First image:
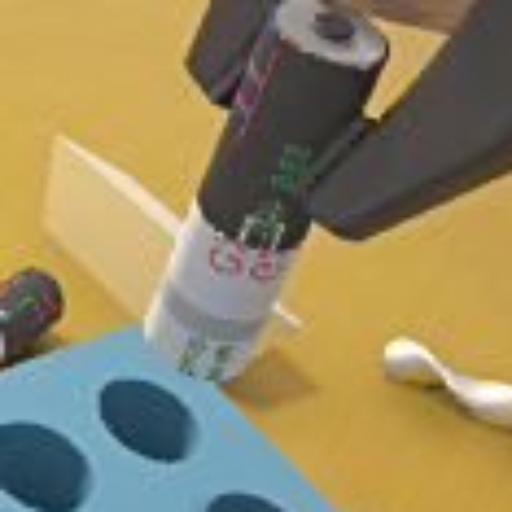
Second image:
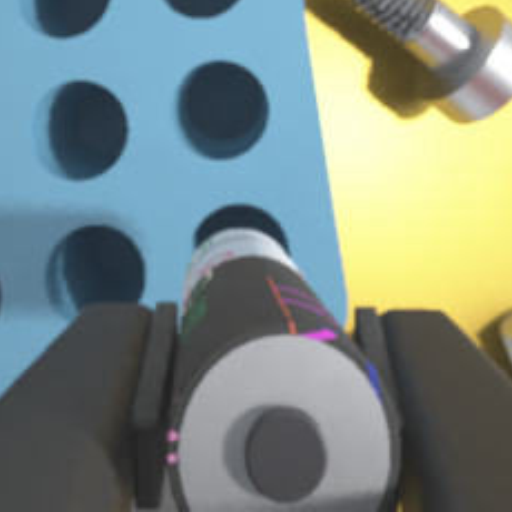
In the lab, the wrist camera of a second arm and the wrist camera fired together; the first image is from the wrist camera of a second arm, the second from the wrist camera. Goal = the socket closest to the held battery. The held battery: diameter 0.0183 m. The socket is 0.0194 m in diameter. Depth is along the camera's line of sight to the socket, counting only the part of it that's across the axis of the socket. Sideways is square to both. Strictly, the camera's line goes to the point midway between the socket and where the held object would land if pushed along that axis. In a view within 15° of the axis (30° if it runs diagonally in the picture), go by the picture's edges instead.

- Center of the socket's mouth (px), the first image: [149, 419]
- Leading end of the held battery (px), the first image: [195, 342]
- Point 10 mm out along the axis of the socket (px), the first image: [172, 380]
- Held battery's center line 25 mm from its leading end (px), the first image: [243, 232]
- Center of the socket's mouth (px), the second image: [239, 255]
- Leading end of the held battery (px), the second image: [239, 286]
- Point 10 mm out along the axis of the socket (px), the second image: [239, 270]
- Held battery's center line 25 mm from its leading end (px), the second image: [249, 323]
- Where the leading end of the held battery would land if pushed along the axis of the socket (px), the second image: [239, 255]
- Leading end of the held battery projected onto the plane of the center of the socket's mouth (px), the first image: [149, 419]
